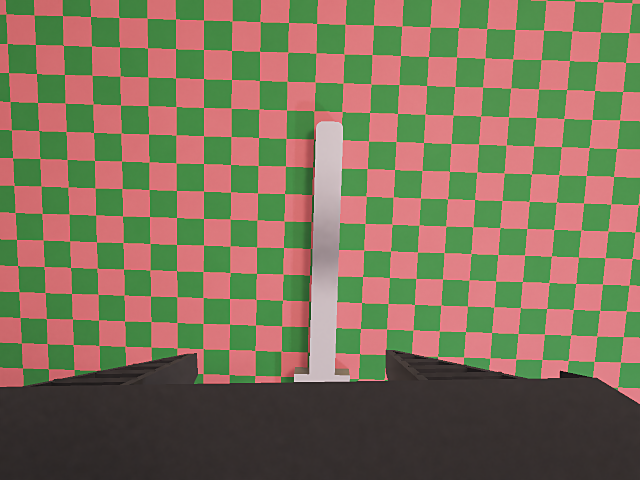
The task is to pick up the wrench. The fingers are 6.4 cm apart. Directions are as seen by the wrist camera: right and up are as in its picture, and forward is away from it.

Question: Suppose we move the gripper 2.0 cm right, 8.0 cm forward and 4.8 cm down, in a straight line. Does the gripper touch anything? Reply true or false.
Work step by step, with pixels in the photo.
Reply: Path of the gripper's tip: (291, 362) to (337, 396)
Height above the table: 10.8 cm to 3.3 cm
Nothing is in the way.
Answer: false

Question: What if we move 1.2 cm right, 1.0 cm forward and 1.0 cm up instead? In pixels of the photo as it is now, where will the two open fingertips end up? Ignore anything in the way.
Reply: (240, 327) and (413, 324)

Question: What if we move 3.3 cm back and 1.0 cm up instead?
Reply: (150, 370) and (411, 366)

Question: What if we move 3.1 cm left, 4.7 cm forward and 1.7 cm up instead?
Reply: (167, 292) and (301, 289)

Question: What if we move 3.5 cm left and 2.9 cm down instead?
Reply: (94, 450) and (282, 447)
